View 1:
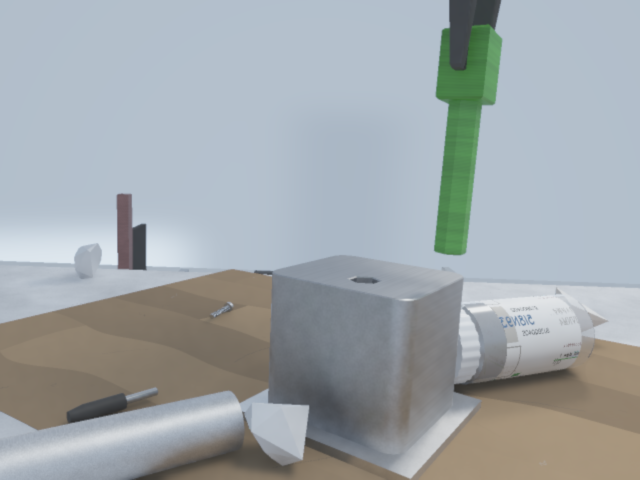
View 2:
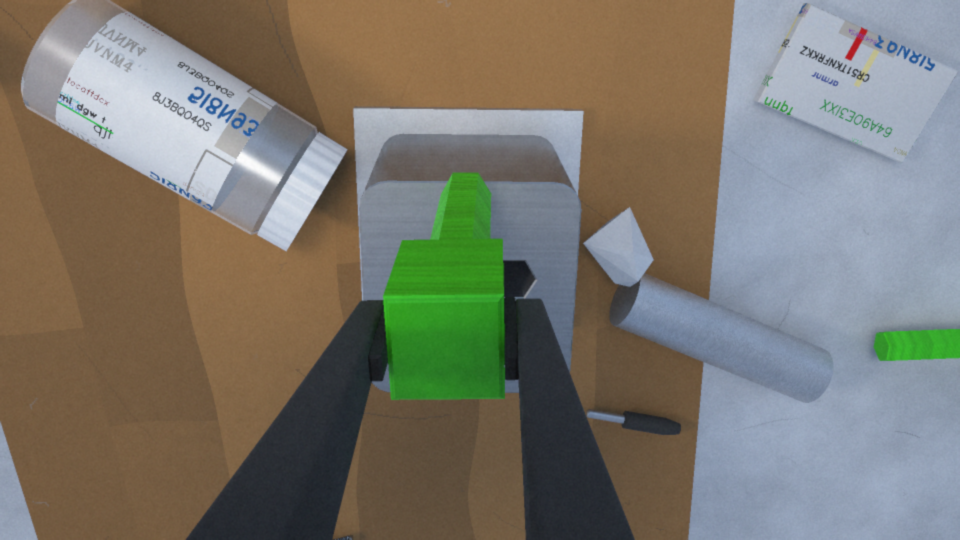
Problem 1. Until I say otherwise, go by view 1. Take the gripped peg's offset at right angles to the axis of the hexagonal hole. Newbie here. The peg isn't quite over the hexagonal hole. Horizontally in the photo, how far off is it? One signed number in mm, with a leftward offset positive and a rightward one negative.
-37 mm
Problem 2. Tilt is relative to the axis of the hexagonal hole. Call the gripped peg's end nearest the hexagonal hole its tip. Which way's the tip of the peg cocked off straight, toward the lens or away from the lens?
Toward
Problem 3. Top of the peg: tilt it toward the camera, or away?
Toward
